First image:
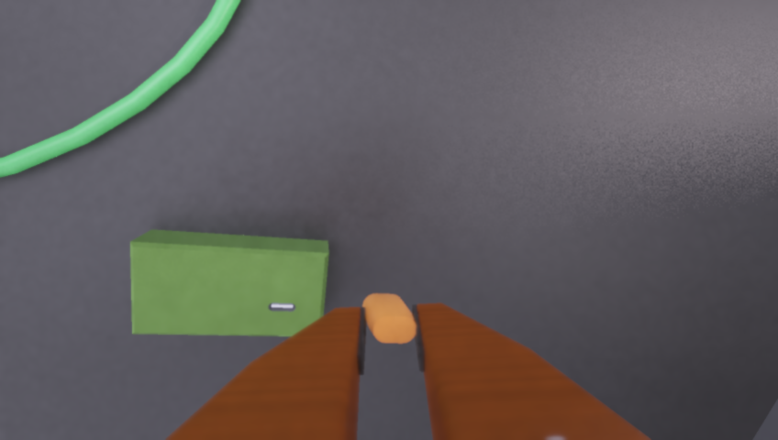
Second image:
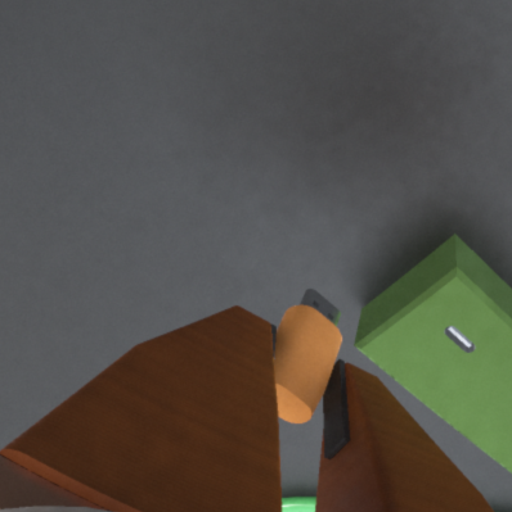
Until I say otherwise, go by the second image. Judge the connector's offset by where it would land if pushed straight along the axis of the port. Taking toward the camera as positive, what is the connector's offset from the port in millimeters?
12.5 mm

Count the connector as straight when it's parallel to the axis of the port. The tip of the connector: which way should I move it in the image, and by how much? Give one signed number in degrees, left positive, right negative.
4°

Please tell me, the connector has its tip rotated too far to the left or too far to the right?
Too far to the right.

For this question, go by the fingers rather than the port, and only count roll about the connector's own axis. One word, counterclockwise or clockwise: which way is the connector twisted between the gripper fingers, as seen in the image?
clockwise

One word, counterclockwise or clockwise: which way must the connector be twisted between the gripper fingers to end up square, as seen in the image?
counterclockwise

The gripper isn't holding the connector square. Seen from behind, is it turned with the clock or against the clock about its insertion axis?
It's turned with the clock.

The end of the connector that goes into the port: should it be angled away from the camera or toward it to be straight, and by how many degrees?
Away from the camera, 7°

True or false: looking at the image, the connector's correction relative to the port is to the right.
True
